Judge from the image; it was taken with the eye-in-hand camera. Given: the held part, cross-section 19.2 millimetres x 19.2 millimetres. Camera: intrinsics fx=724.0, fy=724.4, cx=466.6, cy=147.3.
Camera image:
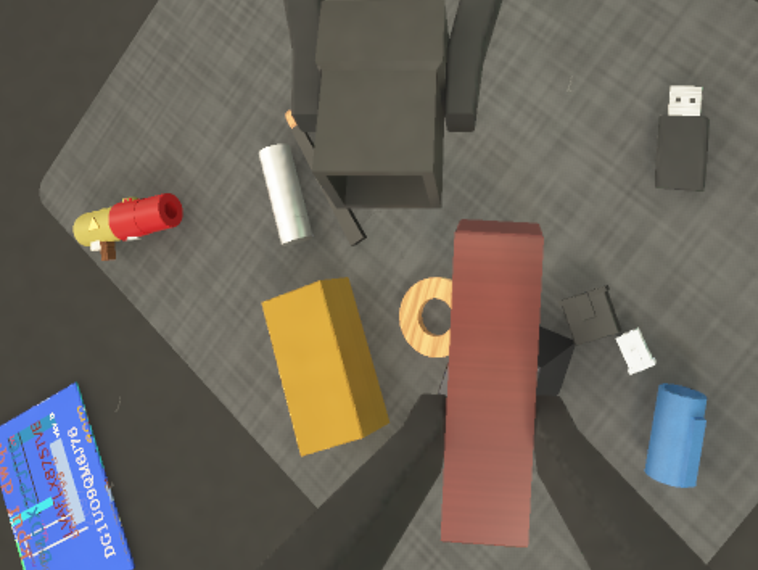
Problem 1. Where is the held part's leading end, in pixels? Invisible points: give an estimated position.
(499, 226)
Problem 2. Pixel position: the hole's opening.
(381, 191)
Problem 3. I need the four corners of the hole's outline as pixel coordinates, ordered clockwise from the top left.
(326, 175), (422, 175), (430, 205), (344, 205)
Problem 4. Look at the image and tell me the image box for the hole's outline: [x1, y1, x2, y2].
[326, 175, 430, 205]
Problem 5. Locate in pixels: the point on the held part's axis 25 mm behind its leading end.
(494, 334)
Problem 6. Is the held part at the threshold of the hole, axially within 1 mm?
No
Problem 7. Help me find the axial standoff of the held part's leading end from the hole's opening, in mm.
8.4
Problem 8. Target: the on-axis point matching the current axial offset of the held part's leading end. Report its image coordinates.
(379, 226)
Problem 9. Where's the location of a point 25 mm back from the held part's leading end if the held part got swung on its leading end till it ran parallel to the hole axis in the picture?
(499, 339)
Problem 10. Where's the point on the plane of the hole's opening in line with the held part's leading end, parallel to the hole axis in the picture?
(499, 192)
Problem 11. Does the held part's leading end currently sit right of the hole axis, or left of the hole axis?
Right
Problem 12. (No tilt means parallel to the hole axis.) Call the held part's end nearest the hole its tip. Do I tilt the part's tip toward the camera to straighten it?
No.
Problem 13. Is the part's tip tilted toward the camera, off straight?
Yes.
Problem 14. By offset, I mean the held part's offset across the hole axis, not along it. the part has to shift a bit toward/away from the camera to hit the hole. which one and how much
away, 2.1 mm
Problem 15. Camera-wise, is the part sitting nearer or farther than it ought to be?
nearer
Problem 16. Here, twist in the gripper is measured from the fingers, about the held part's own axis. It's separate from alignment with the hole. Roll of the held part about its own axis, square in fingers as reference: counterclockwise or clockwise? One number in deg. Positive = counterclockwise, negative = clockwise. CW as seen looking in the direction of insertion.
1
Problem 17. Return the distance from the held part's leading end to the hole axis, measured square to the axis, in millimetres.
27.6
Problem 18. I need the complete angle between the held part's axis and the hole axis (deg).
25
